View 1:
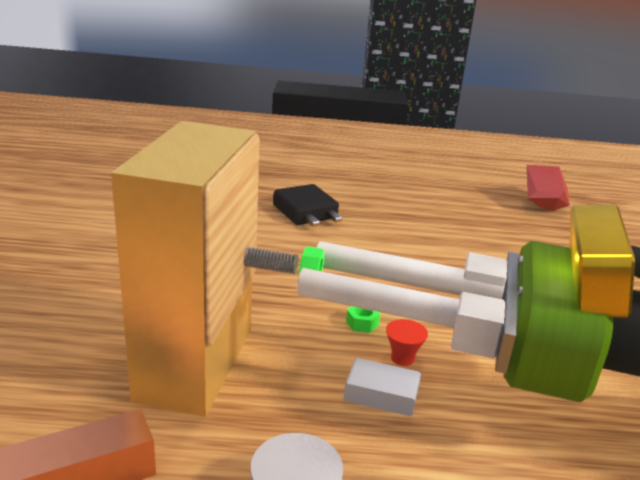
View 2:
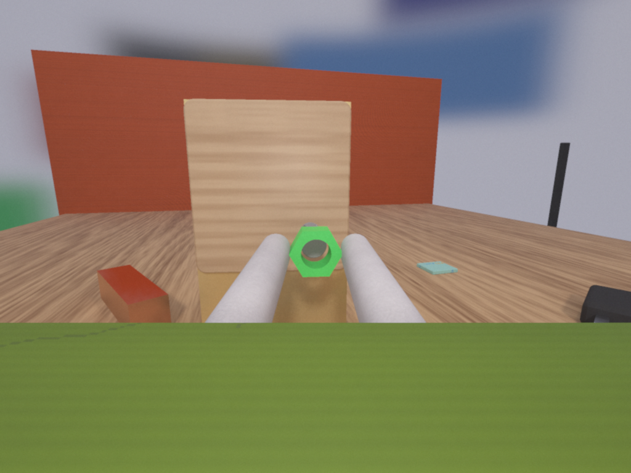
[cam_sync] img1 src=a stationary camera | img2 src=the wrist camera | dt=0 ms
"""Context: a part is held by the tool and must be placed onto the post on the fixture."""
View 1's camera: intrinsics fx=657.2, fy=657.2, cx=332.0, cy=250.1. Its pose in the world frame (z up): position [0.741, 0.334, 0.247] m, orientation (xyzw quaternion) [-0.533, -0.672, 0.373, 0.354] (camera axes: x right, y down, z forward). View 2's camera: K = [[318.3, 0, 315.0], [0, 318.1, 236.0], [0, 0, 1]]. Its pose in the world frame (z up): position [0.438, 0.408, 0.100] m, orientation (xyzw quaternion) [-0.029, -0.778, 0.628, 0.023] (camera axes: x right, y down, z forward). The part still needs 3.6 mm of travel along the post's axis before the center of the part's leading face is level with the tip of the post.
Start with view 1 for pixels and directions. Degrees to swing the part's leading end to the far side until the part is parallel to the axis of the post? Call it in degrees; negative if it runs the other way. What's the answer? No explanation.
0

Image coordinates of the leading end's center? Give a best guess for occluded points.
(302,265)

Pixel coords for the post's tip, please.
(296,264)

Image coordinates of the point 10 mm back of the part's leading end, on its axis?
(320,268)

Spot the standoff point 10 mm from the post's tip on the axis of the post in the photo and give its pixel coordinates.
(313,267)

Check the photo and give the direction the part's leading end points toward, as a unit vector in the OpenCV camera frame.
[-0.98, -0.16, 0.12]

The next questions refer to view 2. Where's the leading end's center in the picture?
(314,248)

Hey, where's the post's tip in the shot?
(313,245)

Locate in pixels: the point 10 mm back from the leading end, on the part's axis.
(316,254)

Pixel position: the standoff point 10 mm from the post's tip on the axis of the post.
(315,251)

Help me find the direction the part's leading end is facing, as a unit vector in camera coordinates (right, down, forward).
[-0.08, -0.22, 0.97]

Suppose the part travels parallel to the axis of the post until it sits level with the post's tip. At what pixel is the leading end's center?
(313,246)

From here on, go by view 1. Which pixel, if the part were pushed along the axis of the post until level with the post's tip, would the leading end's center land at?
(296,264)
